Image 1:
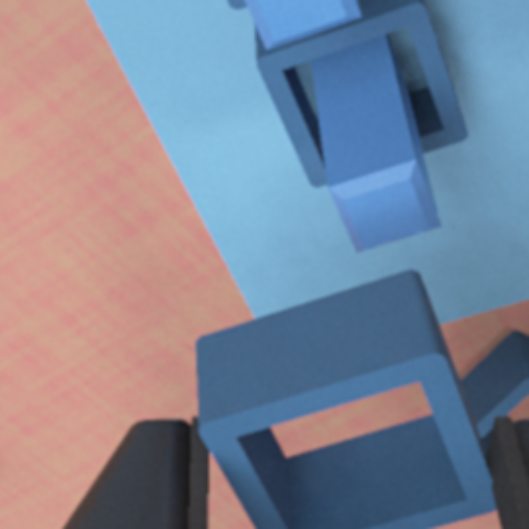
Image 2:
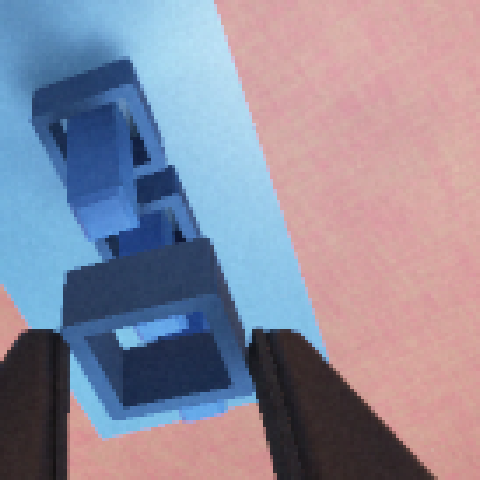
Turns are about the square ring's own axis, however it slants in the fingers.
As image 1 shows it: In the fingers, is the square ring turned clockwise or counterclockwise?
counterclockwise

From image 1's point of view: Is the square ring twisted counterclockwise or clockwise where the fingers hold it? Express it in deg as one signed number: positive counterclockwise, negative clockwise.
21

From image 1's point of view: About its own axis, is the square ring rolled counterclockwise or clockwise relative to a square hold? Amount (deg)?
21° counterclockwise

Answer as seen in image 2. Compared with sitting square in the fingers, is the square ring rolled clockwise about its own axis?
no
